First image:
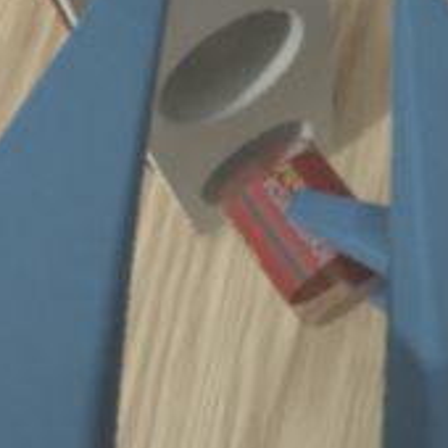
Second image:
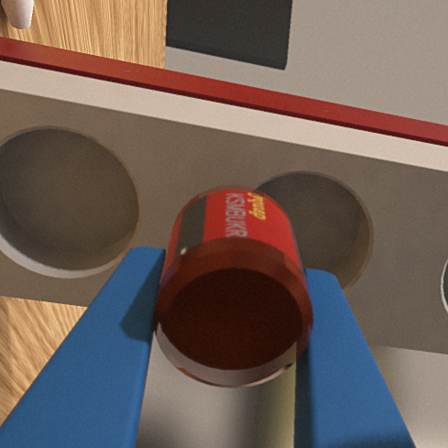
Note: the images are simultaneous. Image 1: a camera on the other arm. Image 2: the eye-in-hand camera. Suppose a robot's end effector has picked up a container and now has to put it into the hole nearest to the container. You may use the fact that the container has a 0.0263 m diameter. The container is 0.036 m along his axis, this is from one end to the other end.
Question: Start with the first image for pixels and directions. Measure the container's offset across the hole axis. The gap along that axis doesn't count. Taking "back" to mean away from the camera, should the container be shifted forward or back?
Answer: forward
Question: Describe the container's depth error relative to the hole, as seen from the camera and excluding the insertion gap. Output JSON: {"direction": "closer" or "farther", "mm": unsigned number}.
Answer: {"direction": "farther", "mm": 17}
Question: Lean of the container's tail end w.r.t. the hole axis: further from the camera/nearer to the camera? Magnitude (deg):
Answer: 0.0 degrees
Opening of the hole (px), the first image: (232, 71)
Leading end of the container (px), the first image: (261, 169)
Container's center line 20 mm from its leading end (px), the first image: (313, 238)
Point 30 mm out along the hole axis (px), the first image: (312, 177)
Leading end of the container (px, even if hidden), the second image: (232, 240)
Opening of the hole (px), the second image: (299, 243)
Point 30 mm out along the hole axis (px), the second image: (315, 302)
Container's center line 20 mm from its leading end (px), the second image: (233, 282)
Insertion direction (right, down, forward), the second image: [-0.09, -0.43, 0.90]
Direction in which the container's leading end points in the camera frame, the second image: [-0.09, -0.43, 0.90]
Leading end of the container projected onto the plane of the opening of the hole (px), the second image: (232, 213)
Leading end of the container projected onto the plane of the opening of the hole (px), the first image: (223, 116)
